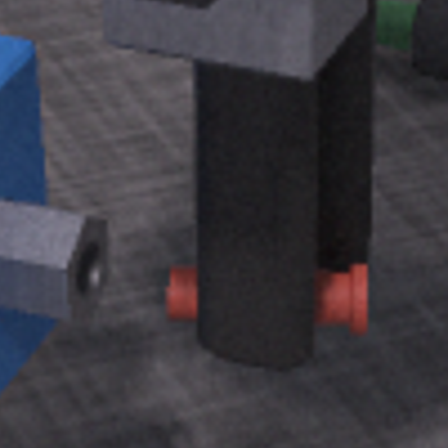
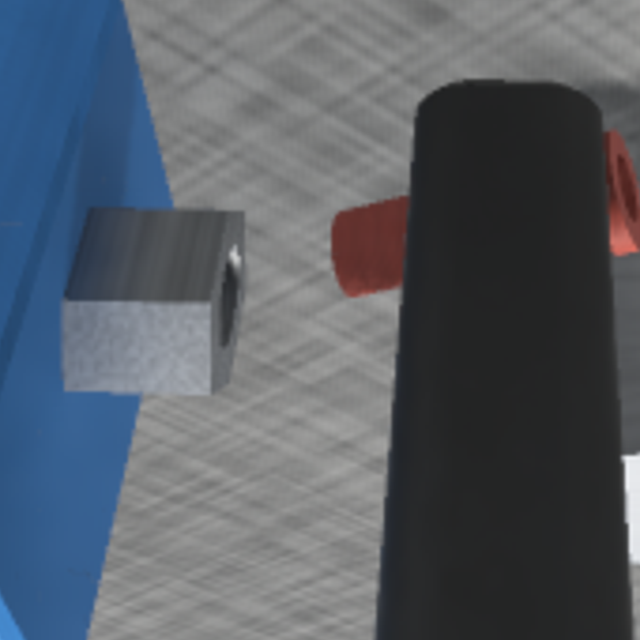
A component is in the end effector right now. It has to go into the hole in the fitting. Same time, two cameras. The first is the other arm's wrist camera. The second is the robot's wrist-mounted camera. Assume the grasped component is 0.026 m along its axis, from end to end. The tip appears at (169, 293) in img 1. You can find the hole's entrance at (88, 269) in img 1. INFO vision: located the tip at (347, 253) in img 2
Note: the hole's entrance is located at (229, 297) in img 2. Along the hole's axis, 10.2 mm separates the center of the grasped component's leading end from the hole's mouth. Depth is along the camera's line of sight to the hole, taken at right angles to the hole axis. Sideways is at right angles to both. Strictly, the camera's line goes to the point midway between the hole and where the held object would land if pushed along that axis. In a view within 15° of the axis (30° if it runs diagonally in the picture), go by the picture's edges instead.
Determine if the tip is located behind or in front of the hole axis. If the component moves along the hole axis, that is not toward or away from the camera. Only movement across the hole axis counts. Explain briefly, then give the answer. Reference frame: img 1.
Img 1: tip at (169, 293), hole at (88, 269)
Img 2: tip at (347, 253), hole at (229, 297)
Let g be the gap along the axis, d the offset away from img 1's camera, and s the offset downward in img 1
s ≈ 0.9 mm
In img 1 it looks 10.8 mm out along the axis: 0.93 g + 0.37 d = 10.8
In img 2 it looks -3.5 mm across the axis (down is positive): -0.87 d - 0.49 s = -3.5
Solving: g = 10.2 mm, d = 3.5 mm
=> behind

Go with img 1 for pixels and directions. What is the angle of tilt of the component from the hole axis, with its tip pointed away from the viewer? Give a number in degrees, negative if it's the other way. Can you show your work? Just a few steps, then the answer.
If it were straight, the component would be seen about 70° from end-on
It's seen about 89° from end-on
Its rear end leans 89 - 70 = 19° away from the viewer, so its tip points toward the viewer
=> -19

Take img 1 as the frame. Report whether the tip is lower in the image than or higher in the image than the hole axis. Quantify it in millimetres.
0.9 mm lower

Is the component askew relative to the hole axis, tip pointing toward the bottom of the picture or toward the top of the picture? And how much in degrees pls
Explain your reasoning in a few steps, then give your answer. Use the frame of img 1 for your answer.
Tip at (169, 293)
20 mm back along its center line: (321, 298)
If it were straight, that would be at (313, 322)
The difference has a component of 26.1 px toward the top of the picture
At about 7.71 px/mm, that's 26.1 / 7.71 = 3.4 mm
Its rear end leans asin(3.4 / 20) = 10° that way, so its tip points toward the bottom of the picture
=> 10° down
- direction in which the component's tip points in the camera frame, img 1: [-0.99, -0.02, -0.11]
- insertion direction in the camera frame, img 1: [-0.95, -0.22, 0.20]
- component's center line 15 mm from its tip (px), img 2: (507, 216)
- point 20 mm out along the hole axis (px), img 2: (458, 303)
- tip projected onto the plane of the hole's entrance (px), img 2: (232, 250)
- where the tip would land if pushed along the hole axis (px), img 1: (97, 278)
